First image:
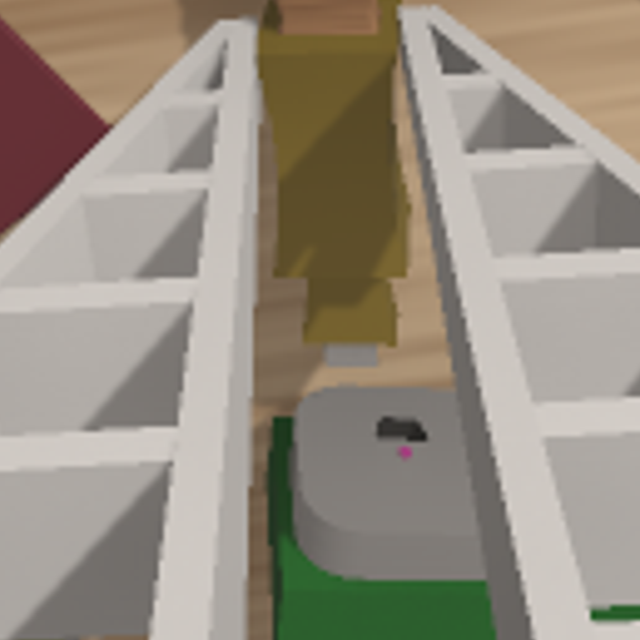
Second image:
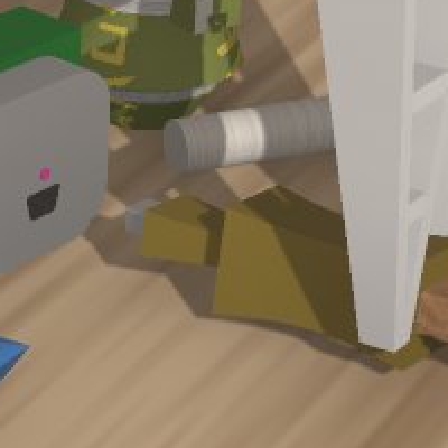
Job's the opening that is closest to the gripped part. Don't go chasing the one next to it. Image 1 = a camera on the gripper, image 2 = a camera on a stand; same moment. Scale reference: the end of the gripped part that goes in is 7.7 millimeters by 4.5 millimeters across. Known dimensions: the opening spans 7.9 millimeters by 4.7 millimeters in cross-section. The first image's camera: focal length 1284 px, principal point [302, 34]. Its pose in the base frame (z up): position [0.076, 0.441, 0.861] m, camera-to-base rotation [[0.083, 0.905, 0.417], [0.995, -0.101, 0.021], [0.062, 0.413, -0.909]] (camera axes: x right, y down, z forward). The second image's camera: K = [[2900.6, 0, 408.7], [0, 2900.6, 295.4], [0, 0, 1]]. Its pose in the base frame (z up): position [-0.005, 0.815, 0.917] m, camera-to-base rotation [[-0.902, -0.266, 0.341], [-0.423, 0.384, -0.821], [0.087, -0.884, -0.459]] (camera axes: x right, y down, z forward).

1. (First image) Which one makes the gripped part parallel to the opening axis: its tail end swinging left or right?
right

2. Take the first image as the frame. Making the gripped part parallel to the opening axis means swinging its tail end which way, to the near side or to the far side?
far side

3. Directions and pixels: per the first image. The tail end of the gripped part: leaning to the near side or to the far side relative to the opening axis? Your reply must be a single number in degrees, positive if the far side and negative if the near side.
-2

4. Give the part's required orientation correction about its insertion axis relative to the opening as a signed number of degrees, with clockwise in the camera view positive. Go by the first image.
-9°

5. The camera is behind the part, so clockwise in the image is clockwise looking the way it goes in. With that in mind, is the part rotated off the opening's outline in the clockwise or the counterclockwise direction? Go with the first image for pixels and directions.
It's rotated off in the clockwise direction.

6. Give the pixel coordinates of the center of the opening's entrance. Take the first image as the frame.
[400, 429]

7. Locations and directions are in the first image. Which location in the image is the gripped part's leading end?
[352, 357]

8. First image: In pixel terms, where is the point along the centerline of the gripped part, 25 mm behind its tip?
[342, 211]

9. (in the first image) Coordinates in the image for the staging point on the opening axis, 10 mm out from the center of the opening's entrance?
[408, 375]

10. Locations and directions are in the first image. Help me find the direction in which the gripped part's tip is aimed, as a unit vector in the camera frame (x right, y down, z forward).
[0.07, 0.90, 0.42]

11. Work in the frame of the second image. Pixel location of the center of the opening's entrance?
[43, 202]

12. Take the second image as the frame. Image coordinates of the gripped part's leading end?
[135, 215]

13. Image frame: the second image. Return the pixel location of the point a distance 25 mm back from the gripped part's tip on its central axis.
[272, 256]

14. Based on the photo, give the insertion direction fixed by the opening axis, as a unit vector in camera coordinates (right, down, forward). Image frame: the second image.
[-0.81, -0.33, 0.48]

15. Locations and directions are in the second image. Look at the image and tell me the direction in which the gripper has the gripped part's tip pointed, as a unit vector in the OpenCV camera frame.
[-0.90, -0.26, 0.35]

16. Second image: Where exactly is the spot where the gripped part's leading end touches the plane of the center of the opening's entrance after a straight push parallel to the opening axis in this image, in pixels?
[77, 192]

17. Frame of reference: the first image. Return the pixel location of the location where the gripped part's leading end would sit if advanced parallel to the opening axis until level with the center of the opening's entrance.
[343, 422]

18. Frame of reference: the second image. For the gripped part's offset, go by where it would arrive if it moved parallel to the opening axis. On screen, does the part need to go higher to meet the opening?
No
